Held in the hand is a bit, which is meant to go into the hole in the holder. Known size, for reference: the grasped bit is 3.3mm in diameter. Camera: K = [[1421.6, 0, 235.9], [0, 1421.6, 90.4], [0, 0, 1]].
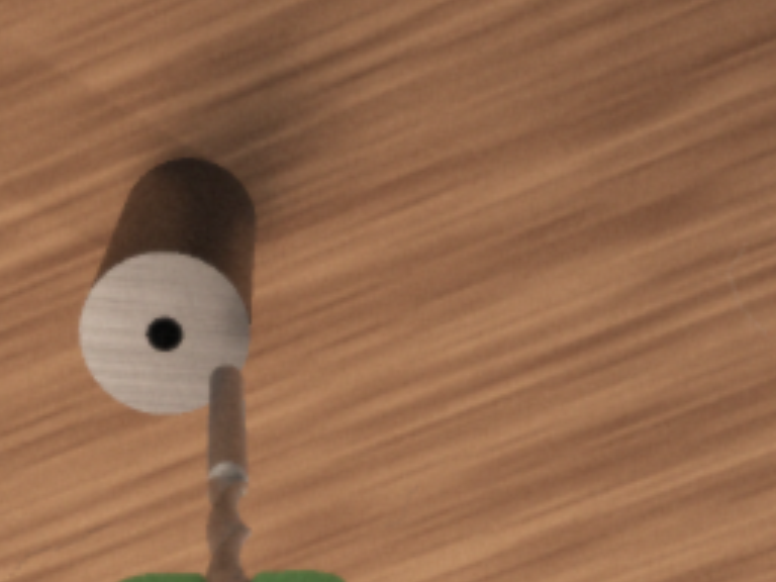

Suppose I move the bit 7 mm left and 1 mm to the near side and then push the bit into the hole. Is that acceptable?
Not yet. Swing the bit's tail end 4° to the far side, pivoting on its leading end. Then make that move, and guide it straight in.
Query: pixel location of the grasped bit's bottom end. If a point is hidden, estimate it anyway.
(226, 380)
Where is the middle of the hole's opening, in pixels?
(164, 334)
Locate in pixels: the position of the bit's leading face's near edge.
(228, 363)
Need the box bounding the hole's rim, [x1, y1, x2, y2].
[146, 316, 183, 351]
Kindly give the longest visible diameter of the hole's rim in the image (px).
37 px
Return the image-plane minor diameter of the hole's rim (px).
35 px
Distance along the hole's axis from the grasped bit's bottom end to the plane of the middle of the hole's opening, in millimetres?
7 mm
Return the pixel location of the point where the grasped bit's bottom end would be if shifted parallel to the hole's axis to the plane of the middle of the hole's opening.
(228, 354)
